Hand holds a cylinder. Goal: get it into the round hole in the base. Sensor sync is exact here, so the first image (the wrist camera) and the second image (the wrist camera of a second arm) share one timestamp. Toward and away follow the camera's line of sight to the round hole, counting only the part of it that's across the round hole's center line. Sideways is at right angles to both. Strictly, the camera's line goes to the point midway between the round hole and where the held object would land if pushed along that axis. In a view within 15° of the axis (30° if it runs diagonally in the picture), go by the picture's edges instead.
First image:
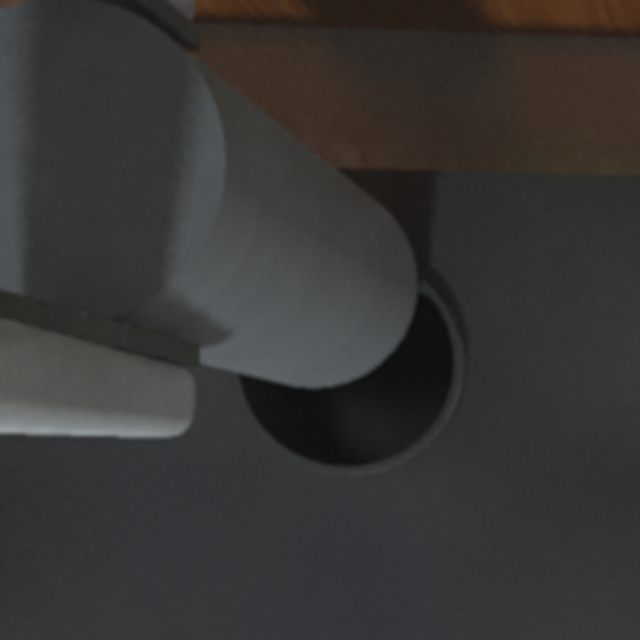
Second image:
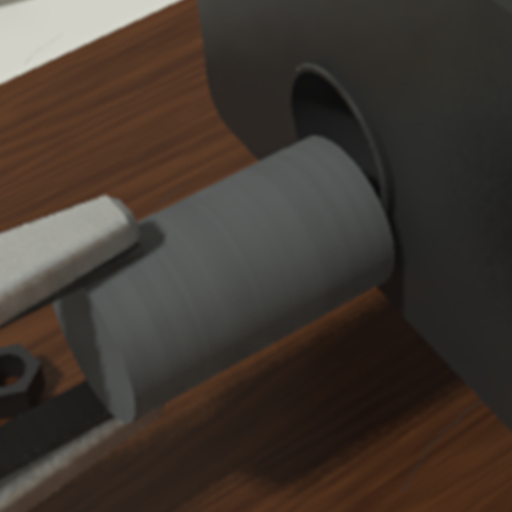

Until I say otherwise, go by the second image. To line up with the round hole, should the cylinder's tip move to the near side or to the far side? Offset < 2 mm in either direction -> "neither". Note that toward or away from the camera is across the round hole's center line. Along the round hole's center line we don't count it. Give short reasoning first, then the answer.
The second image: tip at (343, 210), round hole at (334, 149)
The first image: tip at (313, 283), round hole at (346, 361)
Let g be the gap along the axis, d the offset away from the second image's camera, and s the offset downward in the second image
s ≈ 10.3 mm
In the second image it looks 2.8 mm out along the axis: 0.92 g + 0.38 d - 0.01 s = 2.8
In the first image it looks -8.2 mm across the axis (down is positive): -0.92 d - 0.4 s = -8.2
Solving: g = 1.3 mm, d = 4.4 mm
Answer: near side
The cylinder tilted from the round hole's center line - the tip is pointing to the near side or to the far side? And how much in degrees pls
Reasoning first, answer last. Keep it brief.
If it were straight, the cylinder would be seen about 68° from end-on
It's seen about 65° from end-on
Its rear end leans 68 - 65 = 3° to the near side, so its tip points to the far side
Answer: 3° to the far side
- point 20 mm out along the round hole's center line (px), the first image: (294, 340)
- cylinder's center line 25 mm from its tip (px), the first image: (219, 237)
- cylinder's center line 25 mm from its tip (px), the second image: (225, 272)
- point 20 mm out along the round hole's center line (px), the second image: (235, 192)
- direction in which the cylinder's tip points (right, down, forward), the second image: [0.85, -0.36, 0.39]
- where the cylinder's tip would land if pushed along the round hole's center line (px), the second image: (349, 207)
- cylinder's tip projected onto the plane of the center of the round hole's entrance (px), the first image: (316, 285)
